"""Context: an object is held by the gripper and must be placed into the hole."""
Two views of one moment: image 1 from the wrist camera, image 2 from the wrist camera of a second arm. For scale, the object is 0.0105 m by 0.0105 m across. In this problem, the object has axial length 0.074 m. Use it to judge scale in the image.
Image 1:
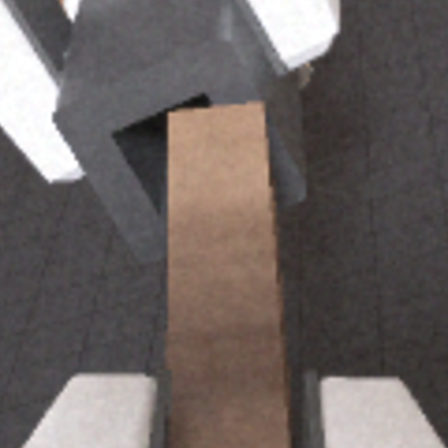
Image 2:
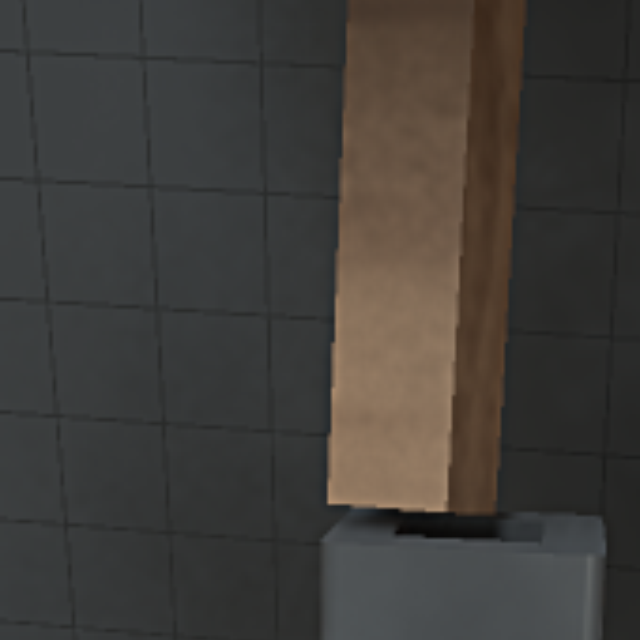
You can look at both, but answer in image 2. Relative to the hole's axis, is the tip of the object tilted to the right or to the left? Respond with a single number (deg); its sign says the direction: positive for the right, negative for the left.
-2
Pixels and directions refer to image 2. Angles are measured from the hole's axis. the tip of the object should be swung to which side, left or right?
right
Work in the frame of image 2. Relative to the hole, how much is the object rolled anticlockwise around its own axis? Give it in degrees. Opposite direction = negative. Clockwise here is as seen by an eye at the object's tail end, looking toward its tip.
-19
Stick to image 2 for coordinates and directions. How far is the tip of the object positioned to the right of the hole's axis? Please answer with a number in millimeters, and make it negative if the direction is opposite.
-4.9
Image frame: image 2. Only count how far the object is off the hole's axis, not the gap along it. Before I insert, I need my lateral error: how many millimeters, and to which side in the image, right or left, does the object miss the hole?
4.9 mm, left
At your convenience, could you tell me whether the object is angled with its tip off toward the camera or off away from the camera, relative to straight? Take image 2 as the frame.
Toward
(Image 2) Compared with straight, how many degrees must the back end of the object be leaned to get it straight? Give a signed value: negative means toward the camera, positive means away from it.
-7°
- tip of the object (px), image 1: [221, 146]
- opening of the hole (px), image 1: [182, 156]
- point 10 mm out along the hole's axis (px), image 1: [179, 200]
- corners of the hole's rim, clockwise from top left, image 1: [109, 133], [205, 91], [252, 178], [160, 217]
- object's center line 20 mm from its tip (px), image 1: [226, 259]
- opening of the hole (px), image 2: [472, 528]
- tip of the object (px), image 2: [413, 508]
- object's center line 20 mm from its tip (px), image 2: [426, 259]
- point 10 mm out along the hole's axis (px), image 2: [475, 405]
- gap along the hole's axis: 1.4 mm
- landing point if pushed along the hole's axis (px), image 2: [413, 525]
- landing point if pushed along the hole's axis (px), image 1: [222, 140]
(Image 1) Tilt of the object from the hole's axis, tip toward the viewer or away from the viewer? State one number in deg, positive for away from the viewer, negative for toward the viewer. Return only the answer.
-7
